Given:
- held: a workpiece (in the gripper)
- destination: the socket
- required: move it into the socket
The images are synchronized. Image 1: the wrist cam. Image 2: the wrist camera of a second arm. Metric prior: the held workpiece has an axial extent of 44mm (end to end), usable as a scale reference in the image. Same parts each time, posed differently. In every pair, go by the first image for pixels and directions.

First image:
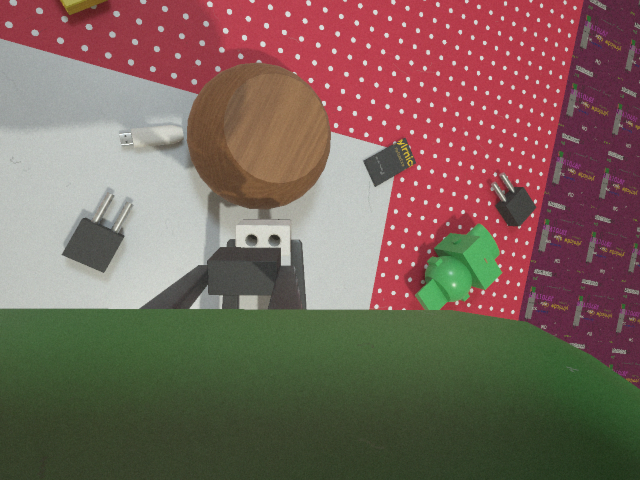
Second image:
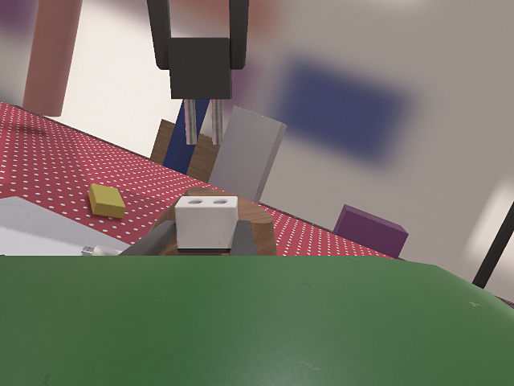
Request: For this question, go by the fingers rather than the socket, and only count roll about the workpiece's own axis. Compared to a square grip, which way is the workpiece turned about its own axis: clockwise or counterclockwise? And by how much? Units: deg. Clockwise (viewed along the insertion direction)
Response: 0°

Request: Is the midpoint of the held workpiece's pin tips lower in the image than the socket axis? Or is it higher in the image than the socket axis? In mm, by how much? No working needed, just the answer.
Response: 0.0 mm

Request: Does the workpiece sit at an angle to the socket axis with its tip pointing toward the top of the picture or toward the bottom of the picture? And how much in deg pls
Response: 0°
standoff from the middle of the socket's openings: 27.7 mm

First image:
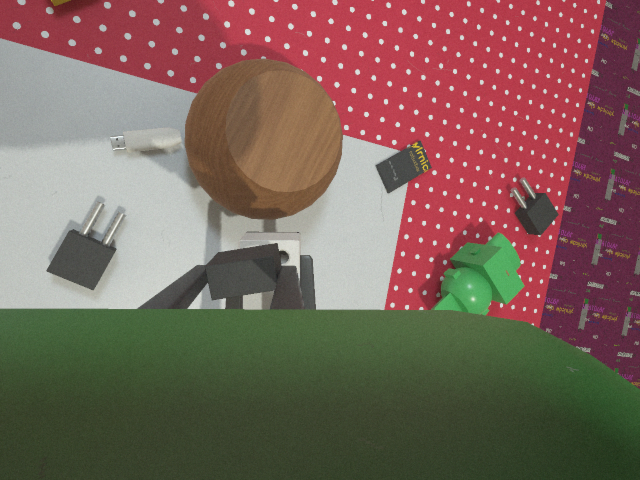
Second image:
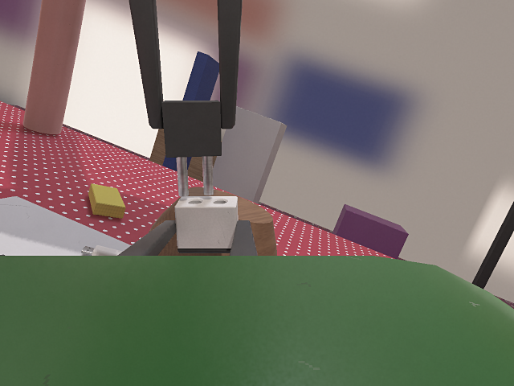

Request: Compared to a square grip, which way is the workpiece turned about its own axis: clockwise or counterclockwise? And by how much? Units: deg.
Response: 10° counterclockwise

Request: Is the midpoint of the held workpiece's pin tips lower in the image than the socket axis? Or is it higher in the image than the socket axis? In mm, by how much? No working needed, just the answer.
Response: 3.1 mm higher

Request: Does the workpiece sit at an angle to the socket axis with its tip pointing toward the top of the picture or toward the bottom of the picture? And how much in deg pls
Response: 0°
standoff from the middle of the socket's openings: 2.4 mm

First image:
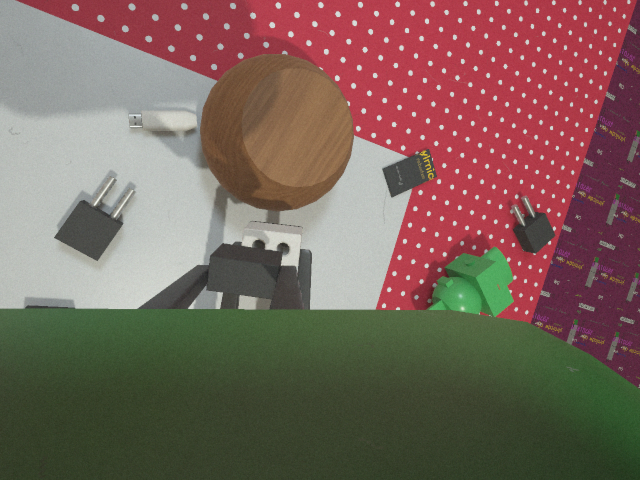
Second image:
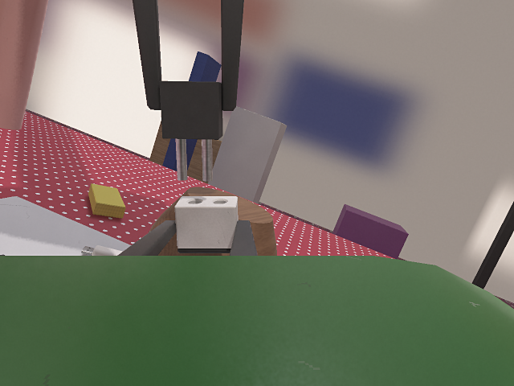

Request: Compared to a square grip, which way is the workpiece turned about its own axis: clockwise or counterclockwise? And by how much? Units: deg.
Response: 8° clockwise

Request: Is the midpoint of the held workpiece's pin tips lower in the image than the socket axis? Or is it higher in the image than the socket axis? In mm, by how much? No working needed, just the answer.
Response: 0.5 mm higher

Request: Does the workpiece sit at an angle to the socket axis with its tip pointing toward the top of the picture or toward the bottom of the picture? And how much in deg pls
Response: 1° down
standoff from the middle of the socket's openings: 10.7 mm

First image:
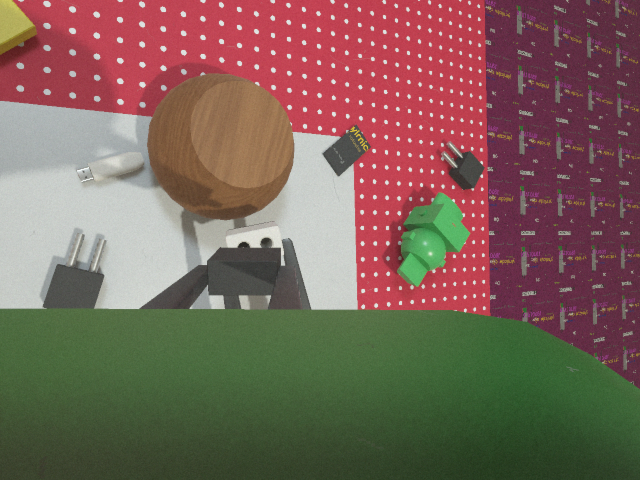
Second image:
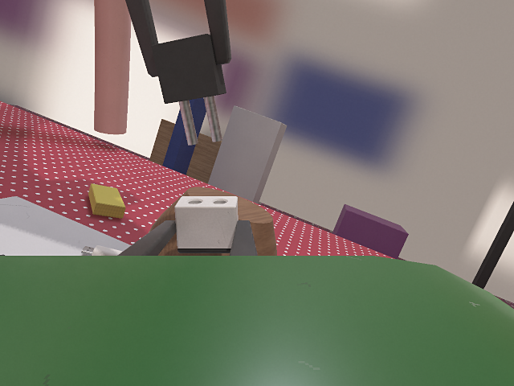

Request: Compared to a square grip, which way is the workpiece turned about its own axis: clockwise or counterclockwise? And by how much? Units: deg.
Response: 0°

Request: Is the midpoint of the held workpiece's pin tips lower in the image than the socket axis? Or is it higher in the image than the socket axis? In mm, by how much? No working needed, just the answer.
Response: 2.0 mm higher

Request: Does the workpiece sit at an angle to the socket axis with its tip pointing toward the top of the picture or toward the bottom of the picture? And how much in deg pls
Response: 2° up
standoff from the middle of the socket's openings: 28.0 mm

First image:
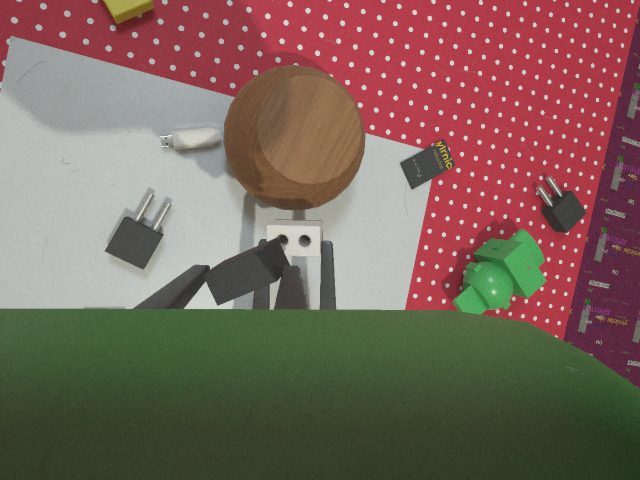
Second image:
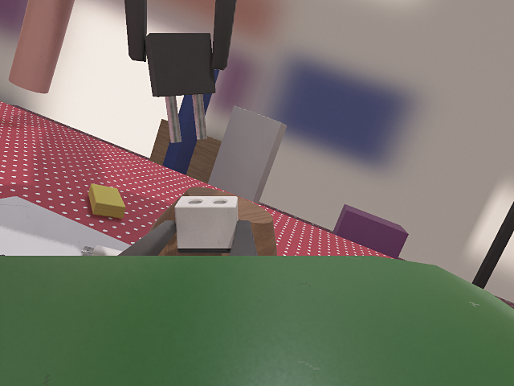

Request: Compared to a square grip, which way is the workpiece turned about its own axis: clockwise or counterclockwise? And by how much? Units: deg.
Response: 25° counterclockwise

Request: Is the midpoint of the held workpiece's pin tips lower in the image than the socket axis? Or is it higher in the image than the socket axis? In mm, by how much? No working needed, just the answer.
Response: 0.4 mm lower

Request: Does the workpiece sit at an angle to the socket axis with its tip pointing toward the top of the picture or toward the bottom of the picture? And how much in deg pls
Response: 0°
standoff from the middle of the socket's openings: 29.4 mm
